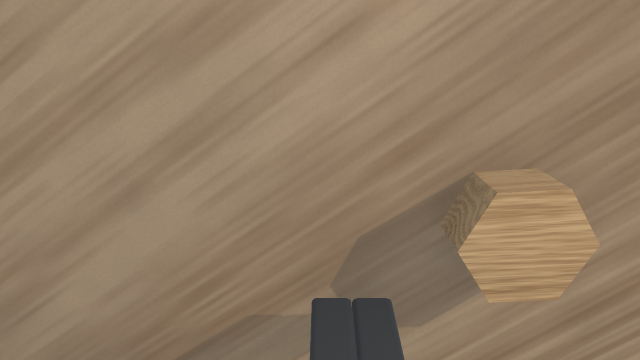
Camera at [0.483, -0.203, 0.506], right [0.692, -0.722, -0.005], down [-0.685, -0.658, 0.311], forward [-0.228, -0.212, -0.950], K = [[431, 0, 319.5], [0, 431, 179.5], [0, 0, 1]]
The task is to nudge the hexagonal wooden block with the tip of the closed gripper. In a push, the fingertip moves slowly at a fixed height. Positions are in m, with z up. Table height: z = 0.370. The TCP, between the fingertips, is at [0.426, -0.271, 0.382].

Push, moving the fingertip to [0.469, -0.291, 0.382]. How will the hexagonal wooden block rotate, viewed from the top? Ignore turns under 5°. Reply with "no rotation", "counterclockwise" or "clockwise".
counterclockwise

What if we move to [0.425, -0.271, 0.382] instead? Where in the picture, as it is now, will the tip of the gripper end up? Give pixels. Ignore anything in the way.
[349, 314]

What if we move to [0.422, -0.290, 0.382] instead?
[380, 352]

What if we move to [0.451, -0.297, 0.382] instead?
[458, 314]
